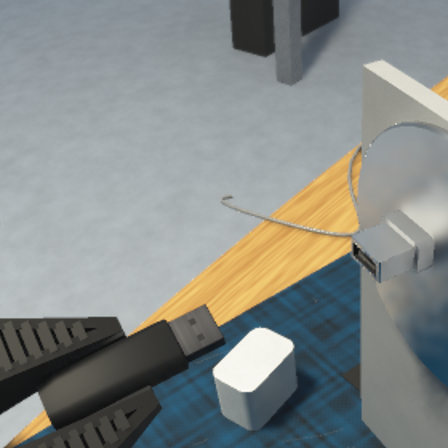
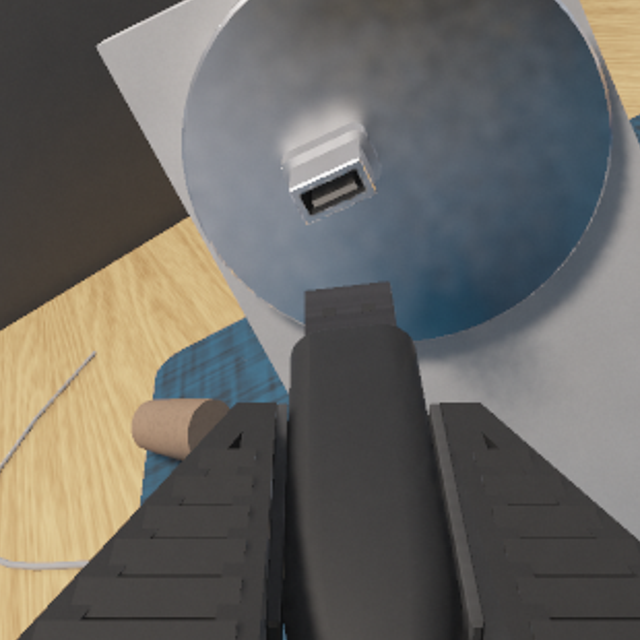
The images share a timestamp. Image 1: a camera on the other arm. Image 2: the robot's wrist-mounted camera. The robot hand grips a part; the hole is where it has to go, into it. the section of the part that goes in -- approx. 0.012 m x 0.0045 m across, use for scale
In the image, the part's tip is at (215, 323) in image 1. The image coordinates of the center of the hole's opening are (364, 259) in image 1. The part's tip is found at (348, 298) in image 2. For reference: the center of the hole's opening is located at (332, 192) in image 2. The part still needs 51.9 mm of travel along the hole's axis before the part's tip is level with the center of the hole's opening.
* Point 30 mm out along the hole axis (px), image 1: (279, 296)
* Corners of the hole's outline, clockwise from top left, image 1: (353, 242), (376, 264), (376, 277), (353, 255)
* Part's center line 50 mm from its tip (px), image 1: (55, 404)
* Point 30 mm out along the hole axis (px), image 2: (337, 257)
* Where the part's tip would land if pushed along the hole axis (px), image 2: (338, 173)
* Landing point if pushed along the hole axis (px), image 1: (369, 256)
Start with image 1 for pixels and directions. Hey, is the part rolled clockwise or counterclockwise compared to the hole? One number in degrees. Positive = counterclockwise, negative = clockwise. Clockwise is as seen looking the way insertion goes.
-18.3
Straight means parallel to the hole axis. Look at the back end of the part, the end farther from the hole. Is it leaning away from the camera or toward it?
Away
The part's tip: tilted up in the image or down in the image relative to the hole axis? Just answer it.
Up
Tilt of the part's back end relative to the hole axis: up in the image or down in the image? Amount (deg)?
Down, 2.4°
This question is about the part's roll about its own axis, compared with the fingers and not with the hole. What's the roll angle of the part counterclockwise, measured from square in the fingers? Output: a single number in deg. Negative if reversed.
7.7
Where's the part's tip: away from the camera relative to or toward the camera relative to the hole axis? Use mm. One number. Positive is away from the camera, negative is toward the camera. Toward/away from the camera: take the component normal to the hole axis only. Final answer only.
-4.2
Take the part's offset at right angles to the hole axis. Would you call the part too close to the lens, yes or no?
Yes
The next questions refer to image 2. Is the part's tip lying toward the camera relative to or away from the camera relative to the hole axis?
Toward
